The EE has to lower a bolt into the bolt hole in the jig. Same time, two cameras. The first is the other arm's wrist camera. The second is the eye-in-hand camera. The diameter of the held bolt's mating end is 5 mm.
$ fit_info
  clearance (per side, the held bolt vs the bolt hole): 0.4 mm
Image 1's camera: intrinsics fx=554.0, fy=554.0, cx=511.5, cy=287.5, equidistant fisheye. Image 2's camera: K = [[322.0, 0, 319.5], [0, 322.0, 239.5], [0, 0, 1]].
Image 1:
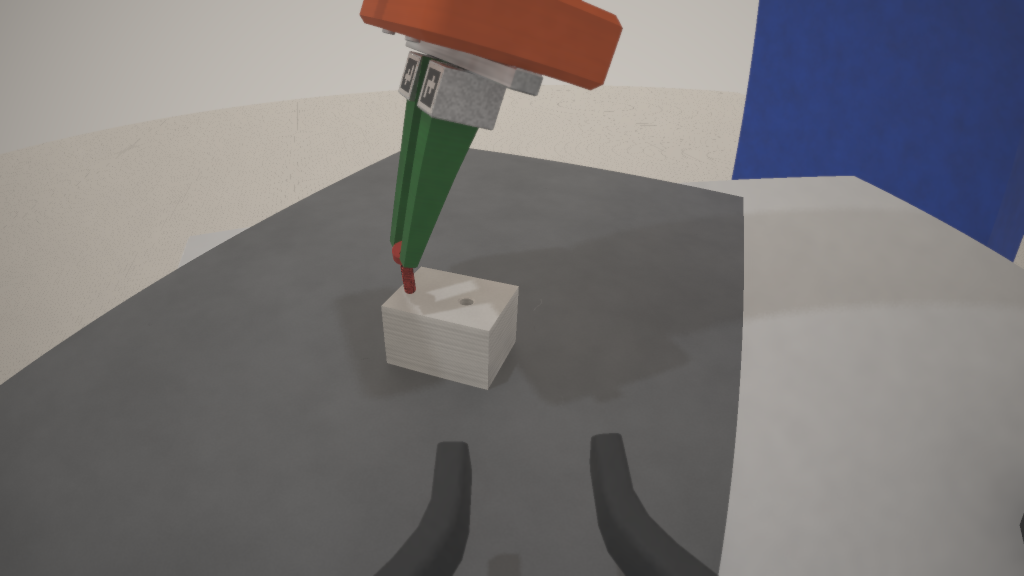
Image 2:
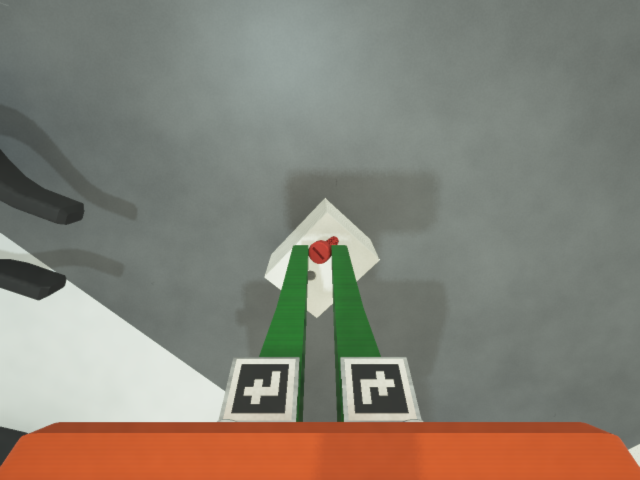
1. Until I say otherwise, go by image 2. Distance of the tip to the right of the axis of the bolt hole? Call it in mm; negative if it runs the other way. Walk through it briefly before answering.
Tip at (334, 241), bolt hole at (310, 276)
Gap along the axis ≈ 2.9 mm
Pushed straight in, it lands at (333, 238)
Its miss has a component of 25.5 px to the right
Scale that way ≈ 1.98 px/mm
Offset = 25.5 / 1.98 = 12.9 mm
Answer: 12.9
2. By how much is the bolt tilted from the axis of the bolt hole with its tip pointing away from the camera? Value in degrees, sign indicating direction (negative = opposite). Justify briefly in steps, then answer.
Tip at (334, 241)
20 mm back along its center line: (321, 250)
If it were straight, that would be at (336, 257)
The difference has a component of 6.9 px nearer to the camera
At about 2.14 px/mm, that's 6.9 / 2.14 = 3.2 mm
Its tail end leans asin(3.2 / 20) = 9° that way, so its tip points further from the camera
Answer: 9
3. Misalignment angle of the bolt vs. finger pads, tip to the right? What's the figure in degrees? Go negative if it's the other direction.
18
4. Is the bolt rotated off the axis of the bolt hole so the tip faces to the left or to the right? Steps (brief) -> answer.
Tip at (334, 241)
20 mm back along its center line: (321, 250)
If it were straight, that would be at (336, 257)
The difference has a component of 14.4 px to the left
At about 2.34 px/mm, that's 14.4 / 2.34 = 6.2 mm
Its tail end leans asin(6.2 / 20) = 18° that way, so its tip points to the right
Answer: Right
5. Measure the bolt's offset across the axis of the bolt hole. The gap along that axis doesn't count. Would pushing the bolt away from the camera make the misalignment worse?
No
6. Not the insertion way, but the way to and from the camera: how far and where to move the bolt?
20.0 mm farther from the camera
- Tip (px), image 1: (410, 289)
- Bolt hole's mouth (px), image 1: (466, 300)
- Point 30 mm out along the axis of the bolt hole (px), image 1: (466, 234)
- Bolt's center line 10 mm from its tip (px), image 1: (407, 274)
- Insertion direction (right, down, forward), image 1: [-0.04, 0.87, 0.50]
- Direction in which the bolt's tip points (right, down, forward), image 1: [-0.04, 0.64, 0.77]
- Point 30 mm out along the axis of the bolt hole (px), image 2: (309, 308)
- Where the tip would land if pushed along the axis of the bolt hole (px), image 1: (410, 295)
